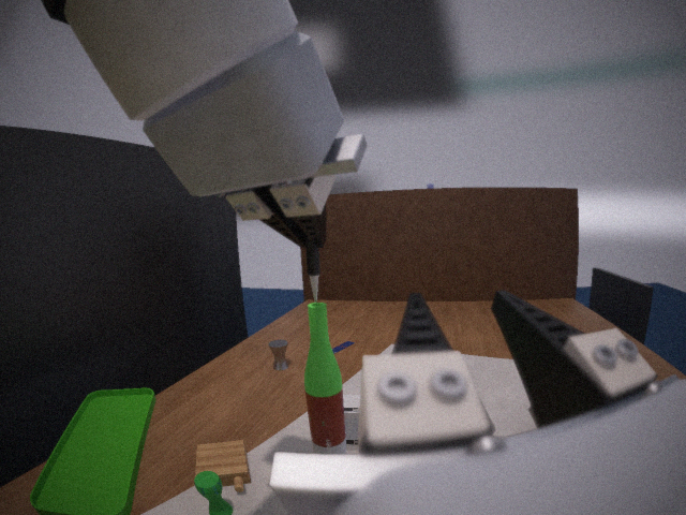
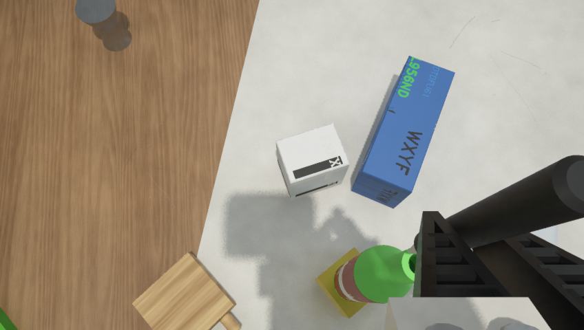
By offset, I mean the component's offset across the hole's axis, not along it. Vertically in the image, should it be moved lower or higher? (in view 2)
Lower

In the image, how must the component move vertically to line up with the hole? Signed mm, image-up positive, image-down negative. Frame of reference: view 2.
-4.0 mm

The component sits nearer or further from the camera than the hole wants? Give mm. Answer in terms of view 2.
Nearer, 1.4 mm.

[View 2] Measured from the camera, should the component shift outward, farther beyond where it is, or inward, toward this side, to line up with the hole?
Outward
